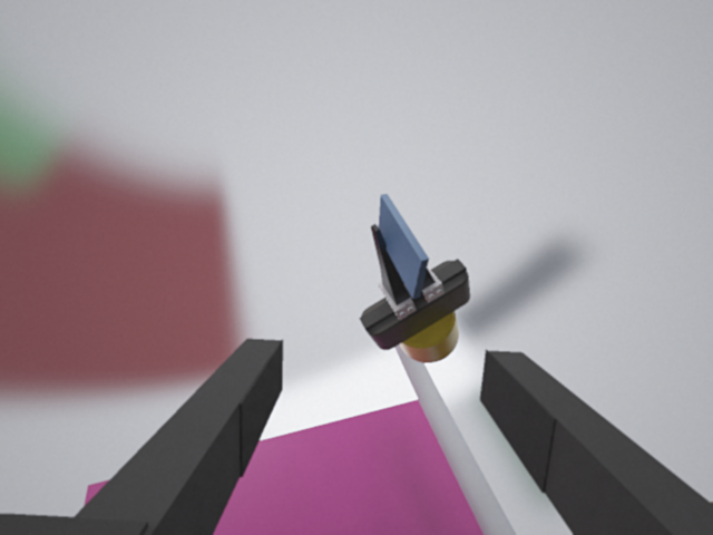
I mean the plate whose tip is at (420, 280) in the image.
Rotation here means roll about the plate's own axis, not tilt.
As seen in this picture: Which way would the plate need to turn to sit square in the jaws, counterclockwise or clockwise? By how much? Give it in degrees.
20° counterclockwise
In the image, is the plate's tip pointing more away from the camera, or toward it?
toward
